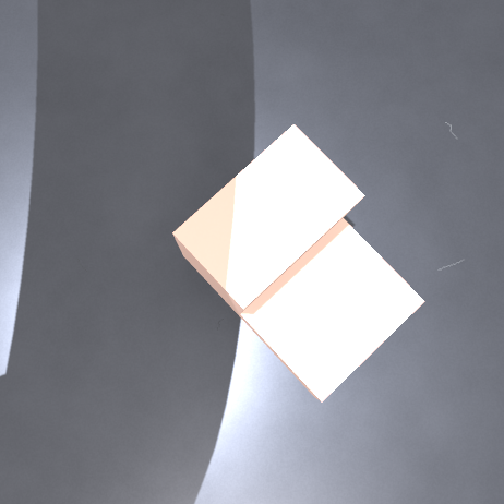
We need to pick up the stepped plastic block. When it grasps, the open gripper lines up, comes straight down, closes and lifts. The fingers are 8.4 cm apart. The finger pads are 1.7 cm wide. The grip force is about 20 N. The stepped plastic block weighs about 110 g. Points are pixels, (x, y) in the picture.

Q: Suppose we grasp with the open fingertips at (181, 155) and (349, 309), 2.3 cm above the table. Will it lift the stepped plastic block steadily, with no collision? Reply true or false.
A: true
